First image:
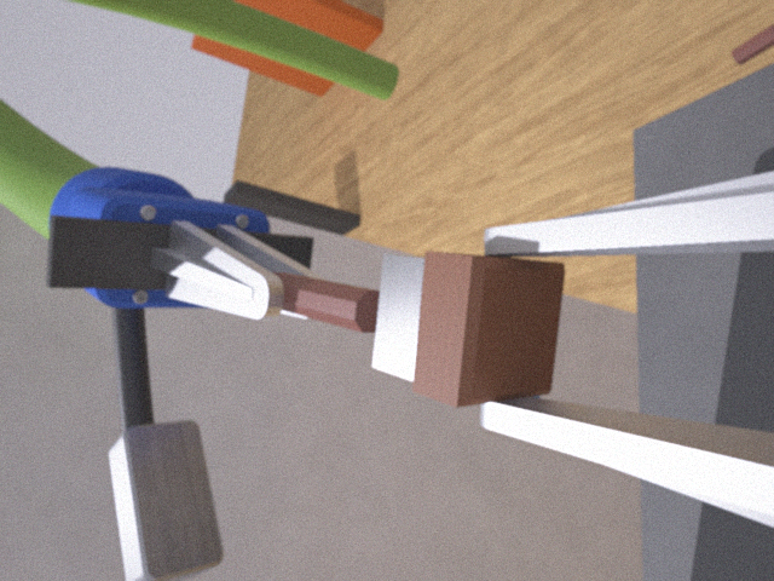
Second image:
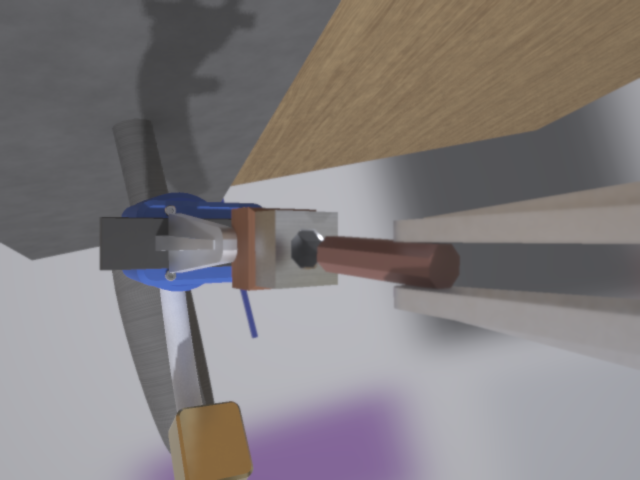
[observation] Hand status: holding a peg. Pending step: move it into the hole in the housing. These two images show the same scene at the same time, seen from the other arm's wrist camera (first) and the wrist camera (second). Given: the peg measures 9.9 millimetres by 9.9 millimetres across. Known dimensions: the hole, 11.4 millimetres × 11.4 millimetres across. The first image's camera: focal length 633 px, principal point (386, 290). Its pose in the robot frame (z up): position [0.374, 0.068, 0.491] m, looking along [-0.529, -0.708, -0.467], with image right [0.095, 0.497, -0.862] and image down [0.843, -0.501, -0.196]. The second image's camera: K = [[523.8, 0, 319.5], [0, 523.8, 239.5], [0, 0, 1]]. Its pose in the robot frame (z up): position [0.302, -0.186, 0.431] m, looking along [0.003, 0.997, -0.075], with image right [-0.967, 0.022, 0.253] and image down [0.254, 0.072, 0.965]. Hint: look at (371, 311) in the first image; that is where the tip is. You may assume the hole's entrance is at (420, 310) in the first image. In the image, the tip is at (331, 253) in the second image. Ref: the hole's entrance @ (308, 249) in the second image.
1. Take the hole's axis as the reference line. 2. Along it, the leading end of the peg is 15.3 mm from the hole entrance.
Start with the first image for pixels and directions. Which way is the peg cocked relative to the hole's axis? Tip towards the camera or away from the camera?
Away

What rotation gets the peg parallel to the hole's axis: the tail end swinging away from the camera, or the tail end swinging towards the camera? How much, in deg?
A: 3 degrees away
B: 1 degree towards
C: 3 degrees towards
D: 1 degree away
A

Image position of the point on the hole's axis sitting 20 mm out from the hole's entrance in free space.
(363, 297)

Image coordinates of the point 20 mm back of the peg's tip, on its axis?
(320, 299)

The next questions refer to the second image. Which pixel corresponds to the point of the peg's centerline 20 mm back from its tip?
(380, 259)

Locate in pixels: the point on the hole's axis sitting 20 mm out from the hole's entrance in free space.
(349, 250)

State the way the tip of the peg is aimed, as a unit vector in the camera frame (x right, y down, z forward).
[-0.59, -0.05, 0.81]

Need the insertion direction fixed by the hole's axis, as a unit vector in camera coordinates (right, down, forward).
[-0.59, 0.00, 0.81]

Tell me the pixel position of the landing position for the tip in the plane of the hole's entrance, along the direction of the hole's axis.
(300, 252)

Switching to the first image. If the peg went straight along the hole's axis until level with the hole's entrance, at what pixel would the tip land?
(415, 322)

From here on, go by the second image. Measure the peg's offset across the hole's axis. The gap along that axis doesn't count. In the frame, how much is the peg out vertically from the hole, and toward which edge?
1.1 mm, toward the bottom edge

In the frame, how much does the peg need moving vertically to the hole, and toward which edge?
1.1 mm, toward the top edge

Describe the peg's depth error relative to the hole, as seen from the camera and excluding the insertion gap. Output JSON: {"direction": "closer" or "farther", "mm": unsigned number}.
{"direction": "closer", "mm": 2.6}

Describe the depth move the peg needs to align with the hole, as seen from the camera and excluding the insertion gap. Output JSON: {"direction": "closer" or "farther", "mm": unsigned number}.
{"direction": "farther", "mm": 2.6}
